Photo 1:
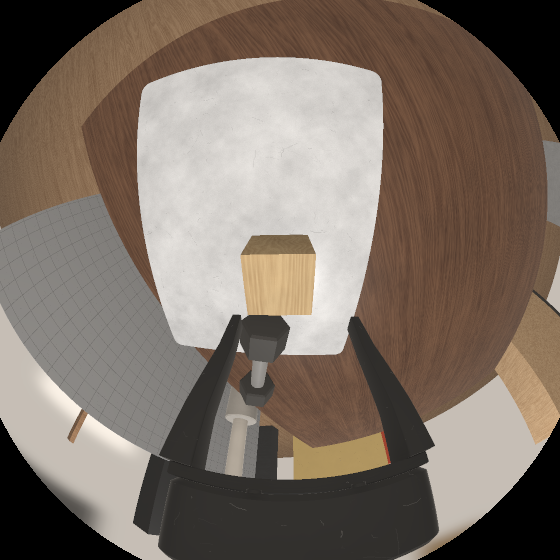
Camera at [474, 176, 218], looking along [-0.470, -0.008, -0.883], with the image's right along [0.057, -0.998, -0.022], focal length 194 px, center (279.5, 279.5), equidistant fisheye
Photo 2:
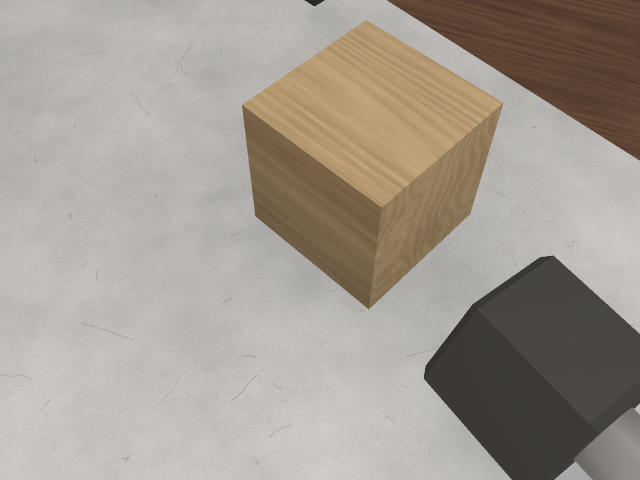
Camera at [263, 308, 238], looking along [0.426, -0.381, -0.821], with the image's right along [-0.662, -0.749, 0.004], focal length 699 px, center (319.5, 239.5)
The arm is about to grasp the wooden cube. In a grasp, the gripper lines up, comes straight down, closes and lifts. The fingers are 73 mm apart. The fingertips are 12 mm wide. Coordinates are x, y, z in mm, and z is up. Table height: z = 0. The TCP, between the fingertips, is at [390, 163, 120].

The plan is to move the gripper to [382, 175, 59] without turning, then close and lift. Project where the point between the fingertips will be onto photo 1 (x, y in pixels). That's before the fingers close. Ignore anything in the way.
[280, 285]

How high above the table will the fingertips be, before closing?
59 mm

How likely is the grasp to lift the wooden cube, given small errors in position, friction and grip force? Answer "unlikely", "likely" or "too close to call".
likely
